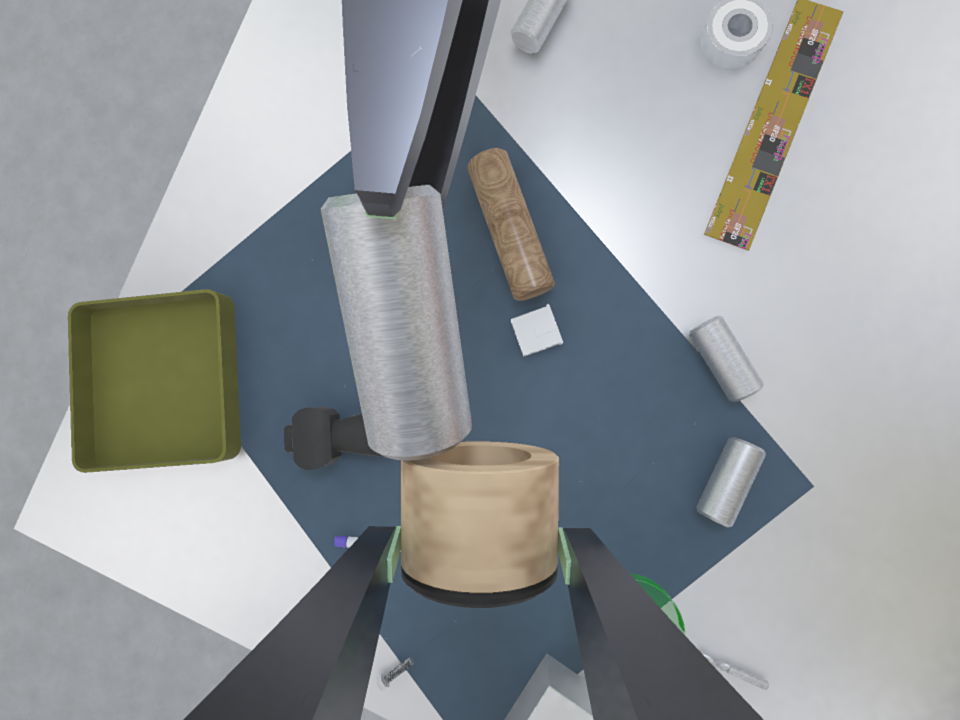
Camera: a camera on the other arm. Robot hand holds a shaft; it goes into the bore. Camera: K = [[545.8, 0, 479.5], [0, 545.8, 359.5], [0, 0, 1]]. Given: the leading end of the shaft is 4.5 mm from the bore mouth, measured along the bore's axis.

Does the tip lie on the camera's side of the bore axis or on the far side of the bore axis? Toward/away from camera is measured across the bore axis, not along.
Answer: camera's side
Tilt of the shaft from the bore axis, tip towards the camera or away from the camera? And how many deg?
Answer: away, 16.1°
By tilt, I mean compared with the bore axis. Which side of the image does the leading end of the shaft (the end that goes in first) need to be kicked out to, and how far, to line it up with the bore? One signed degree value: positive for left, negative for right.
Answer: 8.1°
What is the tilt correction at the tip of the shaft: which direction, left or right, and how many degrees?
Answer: Left, 8.1°
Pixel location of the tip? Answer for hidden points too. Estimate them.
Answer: (421, 439)
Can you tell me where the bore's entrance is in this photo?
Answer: (479, 454)
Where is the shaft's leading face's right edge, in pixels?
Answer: (464, 433)
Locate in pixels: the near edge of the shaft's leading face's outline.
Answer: (420, 459)
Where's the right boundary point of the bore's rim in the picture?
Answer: (531, 454)
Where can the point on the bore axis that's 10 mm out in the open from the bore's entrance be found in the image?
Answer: (480, 414)
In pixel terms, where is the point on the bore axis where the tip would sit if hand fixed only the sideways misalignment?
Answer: (480, 436)
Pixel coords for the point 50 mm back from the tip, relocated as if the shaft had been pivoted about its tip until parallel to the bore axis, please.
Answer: (422, 229)
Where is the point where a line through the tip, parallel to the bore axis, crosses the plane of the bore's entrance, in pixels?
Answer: (421, 457)
